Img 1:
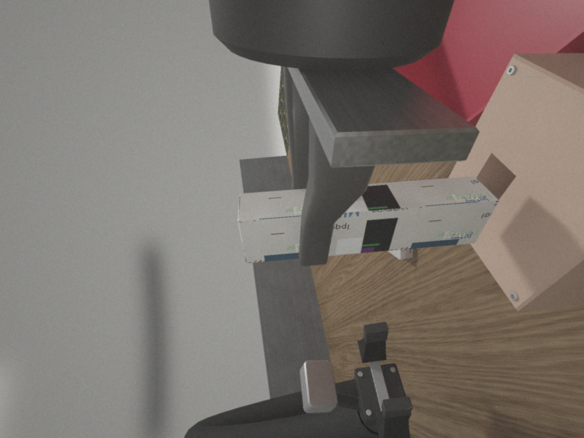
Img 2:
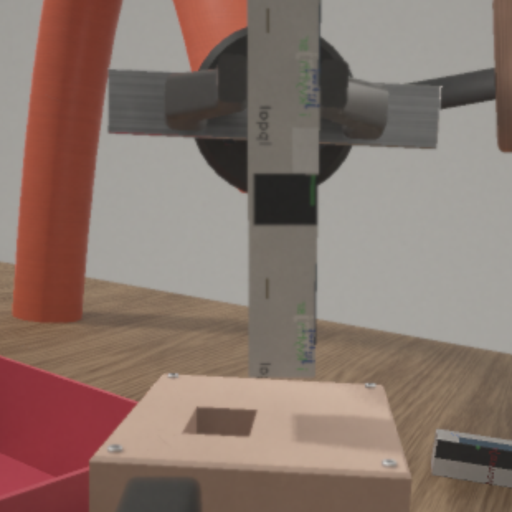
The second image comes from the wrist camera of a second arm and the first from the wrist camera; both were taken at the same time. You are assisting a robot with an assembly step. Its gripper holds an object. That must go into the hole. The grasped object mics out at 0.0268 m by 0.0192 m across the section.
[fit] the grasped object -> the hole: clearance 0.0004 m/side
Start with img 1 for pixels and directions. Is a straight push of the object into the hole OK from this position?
No. Swing the object's rear end 3.4 degrees toward the camera, pivoting on its tip. Turn it 4.9 degrees clockwise, as seen from its rear end. Move the object 12.3 mm up in the image and 12.6 mm away from the camera. Then guide it straight in.
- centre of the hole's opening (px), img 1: (489, 185)
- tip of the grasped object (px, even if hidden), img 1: (475, 210)
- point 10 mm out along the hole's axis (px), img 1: (471, 186)
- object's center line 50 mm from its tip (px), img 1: (375, 218)
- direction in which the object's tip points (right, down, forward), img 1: [1.00, -0.08, 0.05]
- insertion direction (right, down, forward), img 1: [0.99, -0.07, 0.11]
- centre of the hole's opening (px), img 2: (221, 421)
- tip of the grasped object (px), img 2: (280, 365)
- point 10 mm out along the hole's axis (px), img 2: (222, 389)
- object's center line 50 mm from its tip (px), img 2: (281, 200)
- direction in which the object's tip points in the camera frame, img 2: [-0.01, 0.98, 0.21]
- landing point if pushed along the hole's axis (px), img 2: (278, 423)
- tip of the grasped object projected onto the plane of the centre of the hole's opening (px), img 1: (510, 207)

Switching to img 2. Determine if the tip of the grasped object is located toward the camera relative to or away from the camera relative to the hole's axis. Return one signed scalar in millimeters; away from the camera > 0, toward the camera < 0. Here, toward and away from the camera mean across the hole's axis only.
-1.3

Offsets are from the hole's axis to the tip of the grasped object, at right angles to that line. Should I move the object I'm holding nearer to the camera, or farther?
I should move it farther.
